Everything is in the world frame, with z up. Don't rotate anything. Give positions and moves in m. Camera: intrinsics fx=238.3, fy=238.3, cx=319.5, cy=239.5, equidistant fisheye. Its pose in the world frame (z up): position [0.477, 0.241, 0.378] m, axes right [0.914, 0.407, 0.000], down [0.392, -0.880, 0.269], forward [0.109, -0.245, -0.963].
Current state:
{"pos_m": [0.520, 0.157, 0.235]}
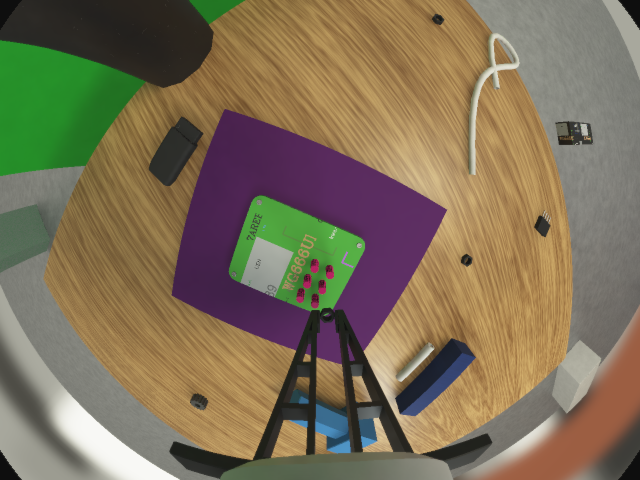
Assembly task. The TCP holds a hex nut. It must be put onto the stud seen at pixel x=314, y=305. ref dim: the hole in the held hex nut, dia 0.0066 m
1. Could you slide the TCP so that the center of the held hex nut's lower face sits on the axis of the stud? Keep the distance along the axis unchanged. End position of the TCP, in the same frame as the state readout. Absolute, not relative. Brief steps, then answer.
Now at [0.520, 0.157, 0.235]
Move by [-0.008, -0.004, 0.000]
x: 0.520 - 0.008 = 0.512
y: 0.157 - 0.004 = 0.153
z: 0.235 + 0.000 = 0.235
Final answer: [0.512, 0.153, 0.235]
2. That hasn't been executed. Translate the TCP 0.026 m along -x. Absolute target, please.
[0.494, 0.157, 0.235]
